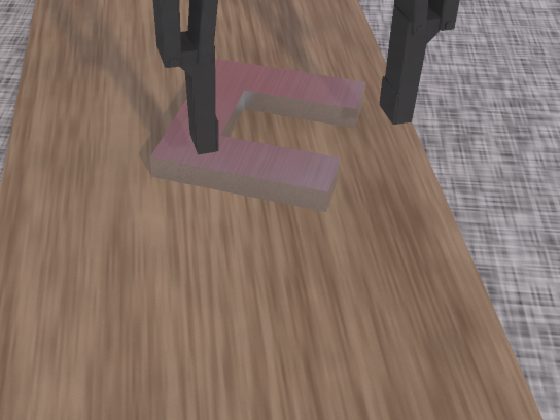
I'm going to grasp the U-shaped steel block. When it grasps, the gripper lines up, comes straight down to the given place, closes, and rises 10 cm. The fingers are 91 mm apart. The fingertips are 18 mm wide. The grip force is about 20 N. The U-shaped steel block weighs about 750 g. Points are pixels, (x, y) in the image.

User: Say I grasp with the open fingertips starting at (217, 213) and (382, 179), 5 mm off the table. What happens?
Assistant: It slips out as the fingers close.
